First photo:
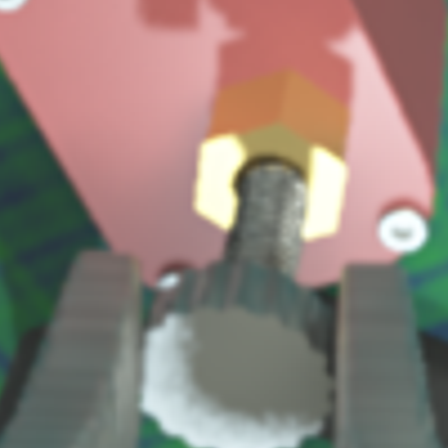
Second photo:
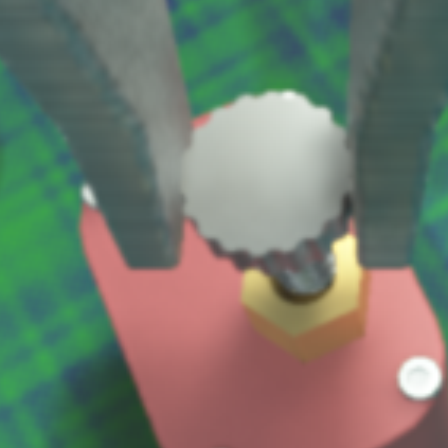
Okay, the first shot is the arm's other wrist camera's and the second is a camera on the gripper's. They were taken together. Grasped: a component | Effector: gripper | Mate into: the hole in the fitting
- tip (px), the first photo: [275, 194]
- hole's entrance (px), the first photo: [269, 187]
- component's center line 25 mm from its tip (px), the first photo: [238, 358]
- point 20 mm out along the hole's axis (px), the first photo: [245, 310]
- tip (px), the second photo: [306, 265]
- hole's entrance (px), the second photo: [302, 272]
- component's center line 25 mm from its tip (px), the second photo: [271, 184]
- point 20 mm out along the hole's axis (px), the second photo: [278, 206]
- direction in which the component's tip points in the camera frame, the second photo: [0.09, 0.42, 0.90]
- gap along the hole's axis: 1.6 mm
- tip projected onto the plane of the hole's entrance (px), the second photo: [308, 269]
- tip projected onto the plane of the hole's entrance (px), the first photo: [277, 185]

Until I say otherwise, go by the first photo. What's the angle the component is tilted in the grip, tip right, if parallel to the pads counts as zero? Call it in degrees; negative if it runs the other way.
5

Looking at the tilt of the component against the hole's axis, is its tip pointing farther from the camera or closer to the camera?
closer

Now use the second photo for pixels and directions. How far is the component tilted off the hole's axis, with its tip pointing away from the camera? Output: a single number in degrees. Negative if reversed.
1
